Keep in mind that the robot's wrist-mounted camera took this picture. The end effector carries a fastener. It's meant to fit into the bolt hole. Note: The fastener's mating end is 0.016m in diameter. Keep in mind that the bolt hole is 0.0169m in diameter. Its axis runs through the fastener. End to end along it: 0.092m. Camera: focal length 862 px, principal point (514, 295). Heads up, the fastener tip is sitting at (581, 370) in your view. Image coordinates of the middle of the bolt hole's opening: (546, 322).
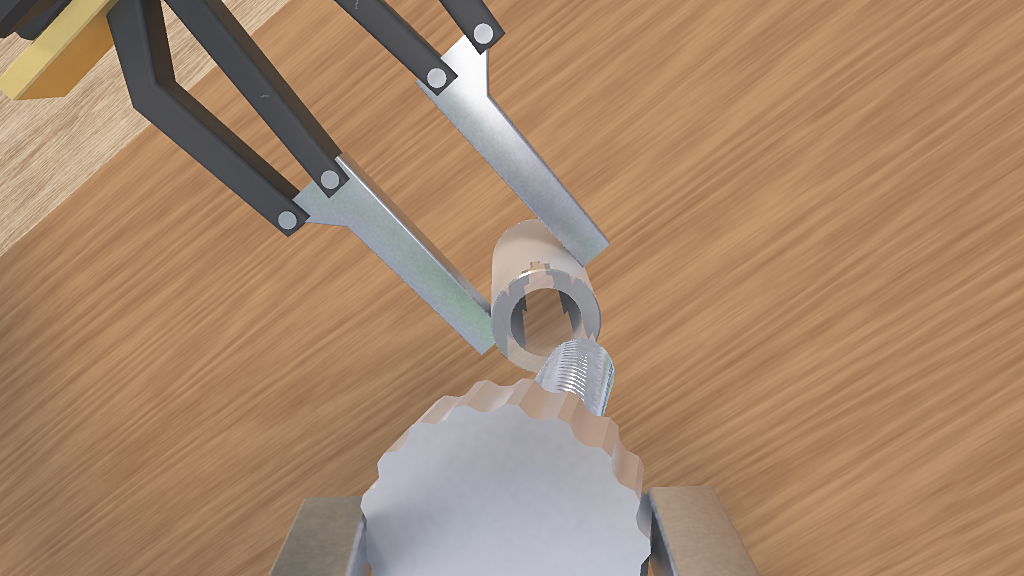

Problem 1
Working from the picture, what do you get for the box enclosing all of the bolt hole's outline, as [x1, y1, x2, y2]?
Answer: [510, 288, 581, 356]
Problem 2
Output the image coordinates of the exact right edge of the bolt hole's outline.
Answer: (581, 315)
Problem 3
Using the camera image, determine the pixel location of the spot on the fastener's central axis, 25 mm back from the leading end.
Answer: (567, 400)
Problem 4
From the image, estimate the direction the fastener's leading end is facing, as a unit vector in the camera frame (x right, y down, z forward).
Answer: [0.19, -0.16, 0.97]
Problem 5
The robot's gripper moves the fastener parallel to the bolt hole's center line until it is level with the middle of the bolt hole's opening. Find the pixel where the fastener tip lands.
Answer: (578, 361)
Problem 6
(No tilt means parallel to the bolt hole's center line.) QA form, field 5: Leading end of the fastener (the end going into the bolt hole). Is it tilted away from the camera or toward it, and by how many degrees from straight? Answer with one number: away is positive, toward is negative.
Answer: 9°
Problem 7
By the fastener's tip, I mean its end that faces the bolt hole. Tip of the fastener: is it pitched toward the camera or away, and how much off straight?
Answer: Away, 9°
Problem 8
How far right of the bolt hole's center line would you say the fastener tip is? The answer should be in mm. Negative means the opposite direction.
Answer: 6
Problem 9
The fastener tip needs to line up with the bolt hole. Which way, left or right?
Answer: left
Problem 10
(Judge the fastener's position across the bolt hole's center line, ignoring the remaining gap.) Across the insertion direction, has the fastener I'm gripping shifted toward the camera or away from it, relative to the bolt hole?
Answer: It has shifted away from the camera.
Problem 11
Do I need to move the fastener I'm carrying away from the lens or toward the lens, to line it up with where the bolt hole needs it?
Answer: I need to move it toward the lens.
